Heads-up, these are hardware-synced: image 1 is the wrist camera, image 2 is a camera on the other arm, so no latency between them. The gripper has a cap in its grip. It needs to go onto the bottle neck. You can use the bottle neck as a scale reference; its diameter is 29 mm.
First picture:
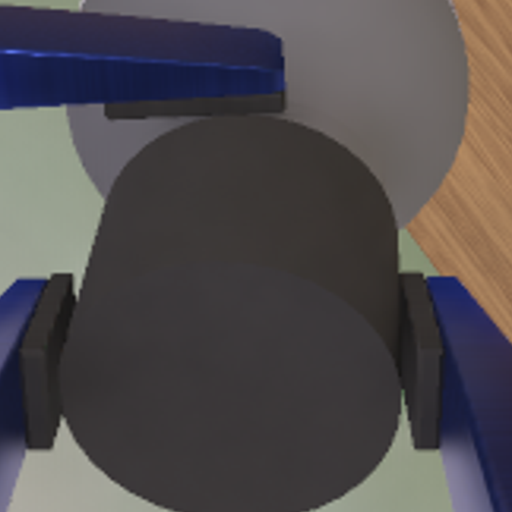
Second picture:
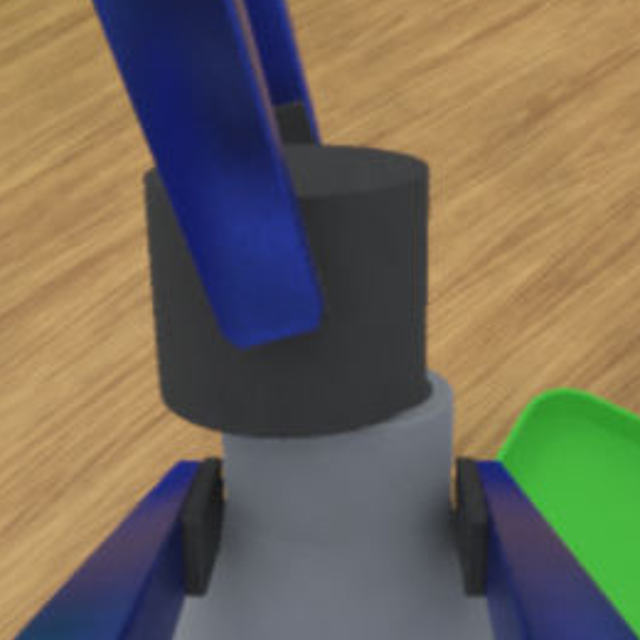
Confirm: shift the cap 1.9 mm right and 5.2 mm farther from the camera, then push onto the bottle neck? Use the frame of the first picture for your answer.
No. Swing the cap's back end 3° right, pivoting on its leading end. Then make that move, and guide it straight on.
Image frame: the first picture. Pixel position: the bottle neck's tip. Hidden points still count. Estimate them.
(265, 275)
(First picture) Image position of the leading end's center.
(249, 242)
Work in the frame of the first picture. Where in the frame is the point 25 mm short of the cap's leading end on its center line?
(229, 391)
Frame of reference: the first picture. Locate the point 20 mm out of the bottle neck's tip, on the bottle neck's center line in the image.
(265, 392)
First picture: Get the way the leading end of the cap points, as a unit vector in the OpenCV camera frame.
[0.06, -0.60, 0.80]
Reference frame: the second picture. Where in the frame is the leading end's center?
(292, 383)
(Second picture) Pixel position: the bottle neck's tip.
(337, 387)
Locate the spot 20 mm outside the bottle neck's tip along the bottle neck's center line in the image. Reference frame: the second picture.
(335, 227)
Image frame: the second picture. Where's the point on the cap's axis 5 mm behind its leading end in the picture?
(291, 344)
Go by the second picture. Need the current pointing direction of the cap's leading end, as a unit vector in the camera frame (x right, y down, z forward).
[0.00, 0.88, 0.47]
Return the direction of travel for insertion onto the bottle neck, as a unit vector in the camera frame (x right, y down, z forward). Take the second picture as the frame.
[0.00, 0.91, 0.41]
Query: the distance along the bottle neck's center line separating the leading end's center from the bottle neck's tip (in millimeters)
1.1 mm
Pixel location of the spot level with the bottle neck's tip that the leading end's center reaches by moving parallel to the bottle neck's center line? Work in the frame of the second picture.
(293, 392)
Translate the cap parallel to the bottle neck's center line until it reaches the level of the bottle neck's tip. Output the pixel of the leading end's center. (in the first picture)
(249, 237)
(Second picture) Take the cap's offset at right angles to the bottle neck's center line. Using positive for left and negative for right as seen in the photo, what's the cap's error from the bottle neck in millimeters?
+5.4 mm
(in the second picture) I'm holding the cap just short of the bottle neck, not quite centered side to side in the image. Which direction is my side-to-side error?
Leftward.
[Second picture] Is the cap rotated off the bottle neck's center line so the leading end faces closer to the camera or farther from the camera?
Farther
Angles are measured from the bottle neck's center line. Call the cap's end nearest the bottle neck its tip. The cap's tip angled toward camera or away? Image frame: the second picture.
away
